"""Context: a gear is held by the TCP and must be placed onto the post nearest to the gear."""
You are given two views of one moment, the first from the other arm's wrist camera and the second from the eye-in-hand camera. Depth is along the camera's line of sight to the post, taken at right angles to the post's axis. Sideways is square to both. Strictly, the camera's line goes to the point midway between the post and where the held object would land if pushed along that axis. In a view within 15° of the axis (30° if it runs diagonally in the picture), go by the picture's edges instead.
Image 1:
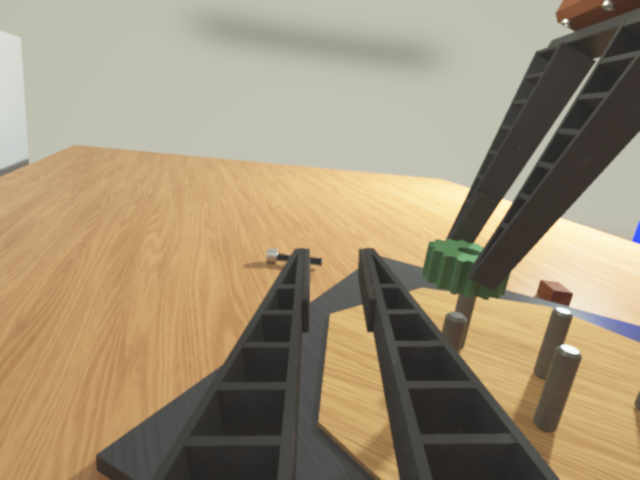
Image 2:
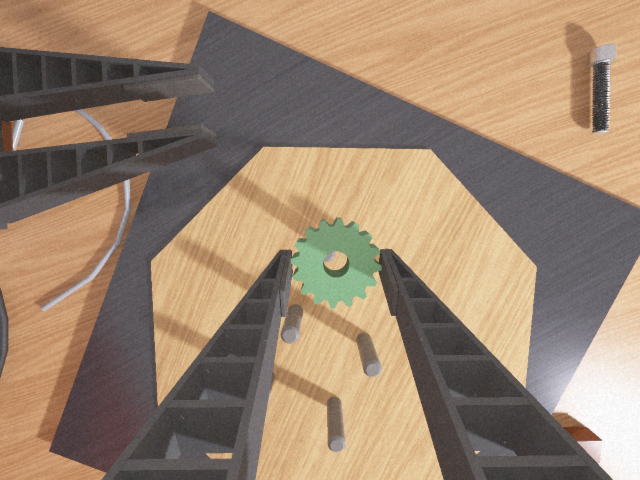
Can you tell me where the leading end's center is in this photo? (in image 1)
[462, 282]
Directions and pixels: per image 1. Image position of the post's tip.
[456, 314]
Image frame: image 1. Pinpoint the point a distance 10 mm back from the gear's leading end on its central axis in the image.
[466, 265]
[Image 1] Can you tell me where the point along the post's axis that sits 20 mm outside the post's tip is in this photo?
[465, 281]
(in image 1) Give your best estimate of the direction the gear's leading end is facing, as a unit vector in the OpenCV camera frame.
[-0.13, 0.95, 0.29]
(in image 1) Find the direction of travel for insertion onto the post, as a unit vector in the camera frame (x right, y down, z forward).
[-0.13, 0.95, 0.28]
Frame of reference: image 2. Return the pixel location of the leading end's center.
[334, 258]
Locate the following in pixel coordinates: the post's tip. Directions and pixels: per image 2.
[325, 252]
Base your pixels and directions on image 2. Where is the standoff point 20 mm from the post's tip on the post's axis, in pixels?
[326, 258]
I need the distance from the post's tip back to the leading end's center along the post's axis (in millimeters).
17.4
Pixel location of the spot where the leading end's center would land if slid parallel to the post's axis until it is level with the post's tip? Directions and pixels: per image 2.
[333, 253]
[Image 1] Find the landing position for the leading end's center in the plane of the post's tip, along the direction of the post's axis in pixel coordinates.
[455, 311]
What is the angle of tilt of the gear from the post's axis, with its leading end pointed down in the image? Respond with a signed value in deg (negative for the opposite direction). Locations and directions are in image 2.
0
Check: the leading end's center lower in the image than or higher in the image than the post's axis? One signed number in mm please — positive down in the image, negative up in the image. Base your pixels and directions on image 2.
0.1
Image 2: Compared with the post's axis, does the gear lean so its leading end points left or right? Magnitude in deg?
0°
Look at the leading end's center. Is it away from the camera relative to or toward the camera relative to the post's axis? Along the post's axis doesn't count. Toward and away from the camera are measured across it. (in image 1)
away
